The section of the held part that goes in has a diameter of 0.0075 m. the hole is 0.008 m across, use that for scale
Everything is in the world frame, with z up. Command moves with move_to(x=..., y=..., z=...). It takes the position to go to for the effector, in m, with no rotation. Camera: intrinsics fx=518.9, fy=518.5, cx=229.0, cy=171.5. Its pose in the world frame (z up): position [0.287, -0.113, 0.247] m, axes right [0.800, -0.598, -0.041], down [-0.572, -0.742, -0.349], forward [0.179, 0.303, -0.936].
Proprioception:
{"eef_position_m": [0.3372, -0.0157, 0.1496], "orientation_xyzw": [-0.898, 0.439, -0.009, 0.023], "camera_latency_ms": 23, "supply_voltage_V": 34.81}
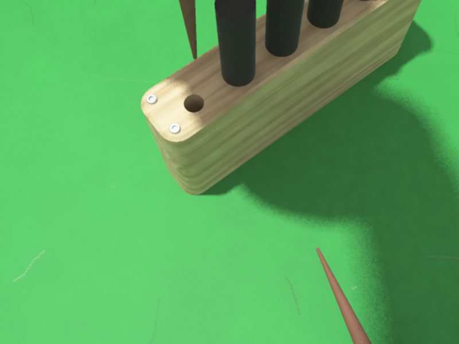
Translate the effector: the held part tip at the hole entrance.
move_to(x=0.3304, y=-0.0209, z=0.1304)
